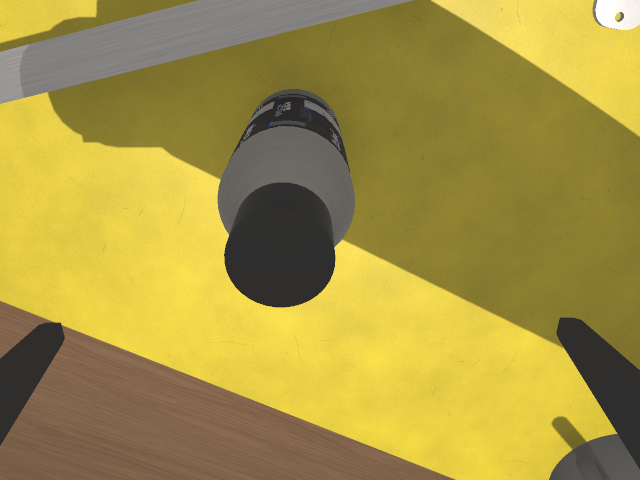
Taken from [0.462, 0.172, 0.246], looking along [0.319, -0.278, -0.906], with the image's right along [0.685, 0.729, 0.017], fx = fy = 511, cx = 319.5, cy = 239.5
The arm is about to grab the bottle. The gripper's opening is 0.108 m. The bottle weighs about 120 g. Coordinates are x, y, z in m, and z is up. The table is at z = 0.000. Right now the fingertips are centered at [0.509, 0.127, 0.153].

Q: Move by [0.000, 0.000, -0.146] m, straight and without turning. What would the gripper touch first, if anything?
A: The bottle

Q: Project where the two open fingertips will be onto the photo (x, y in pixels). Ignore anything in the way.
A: [197, 151] and [424, 150]

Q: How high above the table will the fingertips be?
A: 0.008 m
